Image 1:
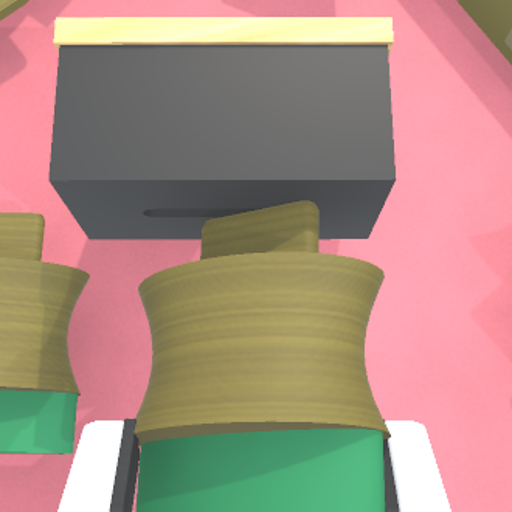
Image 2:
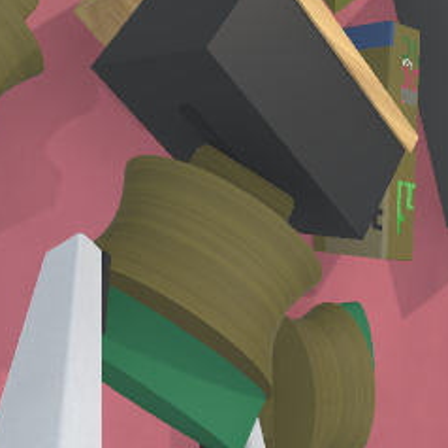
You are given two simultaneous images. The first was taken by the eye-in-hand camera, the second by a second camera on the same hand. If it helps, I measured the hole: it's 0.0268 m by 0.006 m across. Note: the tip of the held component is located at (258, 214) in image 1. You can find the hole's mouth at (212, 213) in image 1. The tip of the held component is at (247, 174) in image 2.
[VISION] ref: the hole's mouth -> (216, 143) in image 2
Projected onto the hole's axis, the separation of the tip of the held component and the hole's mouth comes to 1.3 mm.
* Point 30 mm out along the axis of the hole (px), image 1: (210, 373)
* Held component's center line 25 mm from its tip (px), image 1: (255, 347)
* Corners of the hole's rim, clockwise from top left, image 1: (142, 208), (281, 208), (281, 217), (145, 217)
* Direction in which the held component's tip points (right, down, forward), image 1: [0.02, -0.90, 0.44]
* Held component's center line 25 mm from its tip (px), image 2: (197, 265)
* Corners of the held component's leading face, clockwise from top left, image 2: (205, 142), (294, 198), (288, 205), (200, 150)
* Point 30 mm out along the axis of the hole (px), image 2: (146, 254)
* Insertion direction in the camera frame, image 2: [0.52, -0.71, 0.48]
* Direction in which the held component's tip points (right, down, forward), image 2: [0.47, -0.68, 0.56]
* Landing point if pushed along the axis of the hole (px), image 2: (249, 169)
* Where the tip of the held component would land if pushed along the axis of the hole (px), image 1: (258, 207)
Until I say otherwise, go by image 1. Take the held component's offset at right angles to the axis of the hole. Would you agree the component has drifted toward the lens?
Yes
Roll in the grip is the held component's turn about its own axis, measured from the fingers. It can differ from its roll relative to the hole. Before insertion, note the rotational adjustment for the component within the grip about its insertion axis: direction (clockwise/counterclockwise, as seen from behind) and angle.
Clockwise, 31.8°
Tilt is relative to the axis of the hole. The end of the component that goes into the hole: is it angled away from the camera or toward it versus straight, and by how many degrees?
Away from the camera, 5.5°
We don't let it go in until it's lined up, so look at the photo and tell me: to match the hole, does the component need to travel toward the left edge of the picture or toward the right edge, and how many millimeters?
Toward the left edge, 8.8 mm
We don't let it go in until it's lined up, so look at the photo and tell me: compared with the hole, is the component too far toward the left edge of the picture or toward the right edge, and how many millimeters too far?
Toward the right edge, 8.8 mm
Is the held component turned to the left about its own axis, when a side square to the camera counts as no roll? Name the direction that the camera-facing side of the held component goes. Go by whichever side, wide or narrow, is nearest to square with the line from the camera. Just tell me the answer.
Yes
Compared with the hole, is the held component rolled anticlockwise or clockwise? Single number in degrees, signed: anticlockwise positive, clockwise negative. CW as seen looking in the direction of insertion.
+31.9
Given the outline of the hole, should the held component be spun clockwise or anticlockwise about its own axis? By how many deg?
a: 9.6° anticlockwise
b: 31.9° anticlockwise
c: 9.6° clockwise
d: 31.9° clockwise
d
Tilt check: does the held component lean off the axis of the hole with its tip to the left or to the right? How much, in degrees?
Right, 1.6°
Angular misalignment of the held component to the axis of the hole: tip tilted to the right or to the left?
Right
